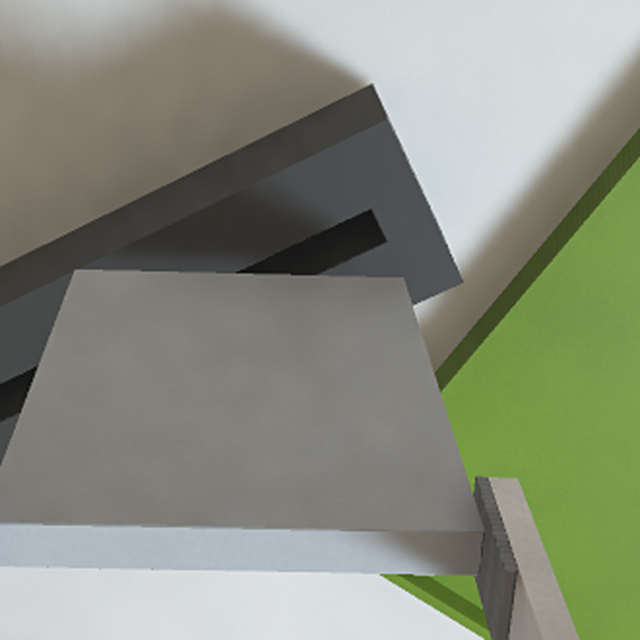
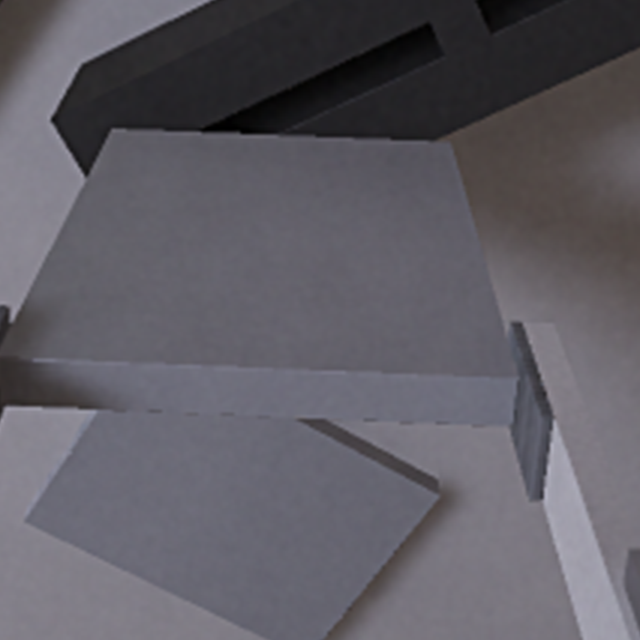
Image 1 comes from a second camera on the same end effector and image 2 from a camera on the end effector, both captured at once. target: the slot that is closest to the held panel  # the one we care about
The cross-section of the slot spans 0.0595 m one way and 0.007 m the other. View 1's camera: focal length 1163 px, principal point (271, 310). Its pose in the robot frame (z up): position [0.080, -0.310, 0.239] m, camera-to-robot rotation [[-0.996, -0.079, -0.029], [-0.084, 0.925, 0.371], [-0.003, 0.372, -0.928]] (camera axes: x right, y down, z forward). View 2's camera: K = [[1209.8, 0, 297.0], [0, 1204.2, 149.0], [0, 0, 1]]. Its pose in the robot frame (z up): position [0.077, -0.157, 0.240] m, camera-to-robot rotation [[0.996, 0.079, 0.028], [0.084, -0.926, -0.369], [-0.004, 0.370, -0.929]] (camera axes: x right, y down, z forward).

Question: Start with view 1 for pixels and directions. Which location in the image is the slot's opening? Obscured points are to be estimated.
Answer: (235, 292)

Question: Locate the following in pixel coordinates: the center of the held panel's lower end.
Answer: (239, 289)

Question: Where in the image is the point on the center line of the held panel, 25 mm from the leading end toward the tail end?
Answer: (238, 349)

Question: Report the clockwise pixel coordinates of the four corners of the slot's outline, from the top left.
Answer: (90, 341), (370, 209), (386, 241), (108, 371)

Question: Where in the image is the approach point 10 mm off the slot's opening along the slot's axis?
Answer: (233, 312)

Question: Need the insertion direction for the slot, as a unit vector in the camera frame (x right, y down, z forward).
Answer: [0.00, -0.37, 0.93]

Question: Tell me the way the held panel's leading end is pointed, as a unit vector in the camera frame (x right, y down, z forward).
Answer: [-0.02, -0.40, 0.92]

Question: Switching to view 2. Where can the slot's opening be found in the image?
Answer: (287, 109)

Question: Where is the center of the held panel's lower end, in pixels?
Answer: (280, 152)

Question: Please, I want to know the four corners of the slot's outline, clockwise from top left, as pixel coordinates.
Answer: (134, 161), (429, 22), (445, 56), (152, 192)

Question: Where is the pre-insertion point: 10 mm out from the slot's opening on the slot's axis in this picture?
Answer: (286, 129)

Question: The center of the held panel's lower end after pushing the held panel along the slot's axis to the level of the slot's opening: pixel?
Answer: (281, 132)

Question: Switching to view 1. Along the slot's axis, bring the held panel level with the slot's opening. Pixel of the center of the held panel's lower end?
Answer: (241, 270)

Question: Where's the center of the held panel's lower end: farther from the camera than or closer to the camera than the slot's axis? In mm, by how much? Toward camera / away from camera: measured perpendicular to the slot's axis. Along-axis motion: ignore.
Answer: 4.4 mm closer

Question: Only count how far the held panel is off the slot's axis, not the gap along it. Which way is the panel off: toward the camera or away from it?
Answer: Toward the camera, 4.4 mm.

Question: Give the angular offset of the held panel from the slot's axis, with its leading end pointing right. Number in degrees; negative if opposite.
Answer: -1

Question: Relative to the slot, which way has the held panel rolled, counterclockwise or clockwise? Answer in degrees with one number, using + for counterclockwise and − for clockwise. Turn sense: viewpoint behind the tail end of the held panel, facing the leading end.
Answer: -29

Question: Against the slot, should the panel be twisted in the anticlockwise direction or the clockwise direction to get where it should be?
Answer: anticlockwise

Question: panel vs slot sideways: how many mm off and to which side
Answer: 0.7 mm, right

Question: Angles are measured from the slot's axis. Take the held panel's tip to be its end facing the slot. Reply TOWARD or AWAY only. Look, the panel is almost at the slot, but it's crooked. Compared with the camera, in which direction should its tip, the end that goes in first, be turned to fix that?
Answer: AWAY

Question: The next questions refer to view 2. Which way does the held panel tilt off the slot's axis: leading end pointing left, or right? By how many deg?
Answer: 1° right

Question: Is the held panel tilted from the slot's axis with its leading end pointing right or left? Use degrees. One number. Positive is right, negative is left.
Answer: 1
